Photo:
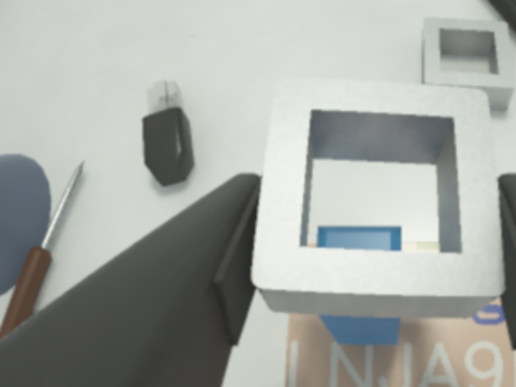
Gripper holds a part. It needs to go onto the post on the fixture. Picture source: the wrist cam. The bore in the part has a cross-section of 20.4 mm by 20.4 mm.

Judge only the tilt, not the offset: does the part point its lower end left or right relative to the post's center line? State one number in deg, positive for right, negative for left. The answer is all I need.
-6
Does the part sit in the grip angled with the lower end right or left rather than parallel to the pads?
left
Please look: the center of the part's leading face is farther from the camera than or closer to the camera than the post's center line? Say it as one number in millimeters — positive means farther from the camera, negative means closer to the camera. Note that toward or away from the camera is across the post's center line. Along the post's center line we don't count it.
4.0
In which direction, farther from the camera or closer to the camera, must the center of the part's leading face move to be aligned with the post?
closer
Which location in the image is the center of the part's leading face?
[374, 219]
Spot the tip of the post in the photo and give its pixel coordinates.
[357, 262]
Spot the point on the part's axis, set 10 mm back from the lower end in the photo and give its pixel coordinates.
[379, 191]
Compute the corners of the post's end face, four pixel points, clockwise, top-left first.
[326, 232], [390, 232], [389, 295], [323, 294]
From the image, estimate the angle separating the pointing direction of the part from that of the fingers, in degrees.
55°
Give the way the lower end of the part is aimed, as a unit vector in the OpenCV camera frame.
[-0.05, 0.42, 0.91]
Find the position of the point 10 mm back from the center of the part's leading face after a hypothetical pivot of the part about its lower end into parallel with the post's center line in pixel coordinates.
[372, 191]
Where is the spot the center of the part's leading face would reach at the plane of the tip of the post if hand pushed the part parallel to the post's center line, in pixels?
[375, 238]
